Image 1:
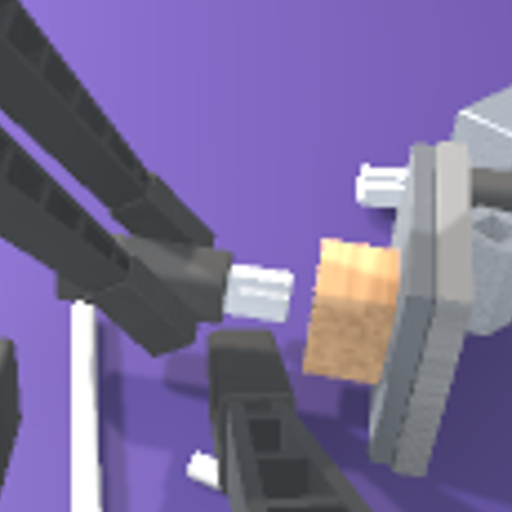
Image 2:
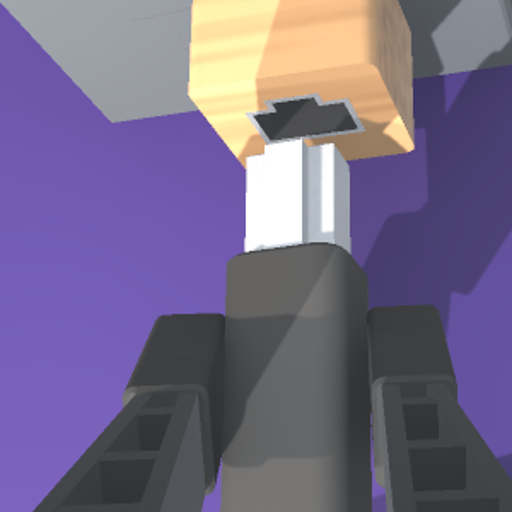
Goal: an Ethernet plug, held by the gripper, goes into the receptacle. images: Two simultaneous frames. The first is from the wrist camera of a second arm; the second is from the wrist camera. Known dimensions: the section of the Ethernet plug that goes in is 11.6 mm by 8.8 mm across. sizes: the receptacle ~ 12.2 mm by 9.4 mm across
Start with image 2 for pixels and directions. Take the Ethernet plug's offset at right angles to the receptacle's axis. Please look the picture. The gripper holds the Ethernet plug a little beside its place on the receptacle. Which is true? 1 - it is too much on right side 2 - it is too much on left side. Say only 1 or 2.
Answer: 2
